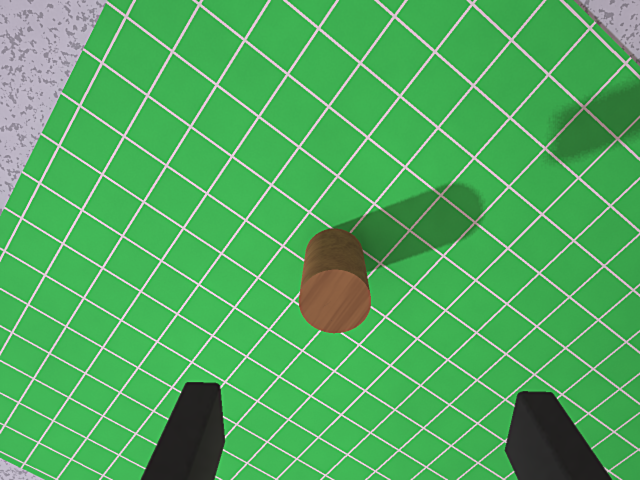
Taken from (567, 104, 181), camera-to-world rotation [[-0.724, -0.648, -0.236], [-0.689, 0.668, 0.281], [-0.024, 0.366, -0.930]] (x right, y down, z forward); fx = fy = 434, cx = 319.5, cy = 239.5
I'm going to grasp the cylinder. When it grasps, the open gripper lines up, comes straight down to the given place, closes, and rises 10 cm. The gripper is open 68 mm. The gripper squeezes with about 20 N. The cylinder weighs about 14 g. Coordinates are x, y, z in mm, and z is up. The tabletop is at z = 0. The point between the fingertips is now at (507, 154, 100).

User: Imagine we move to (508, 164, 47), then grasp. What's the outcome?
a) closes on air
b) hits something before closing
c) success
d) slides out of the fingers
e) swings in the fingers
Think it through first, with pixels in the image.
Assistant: Open fingertips: (238, 317) and (428, 322)
Their height above the table: 47 mm
Way in: clear.
Between the pads: nothing. They close 5 mm short of it.
Answer: a

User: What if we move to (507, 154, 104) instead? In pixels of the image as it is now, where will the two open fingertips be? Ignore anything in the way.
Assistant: (219, 426) and (516, 434)

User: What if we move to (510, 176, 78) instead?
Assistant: (187, 394) and (415, 401)

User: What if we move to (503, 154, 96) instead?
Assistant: (241, 412) and (515, 420)
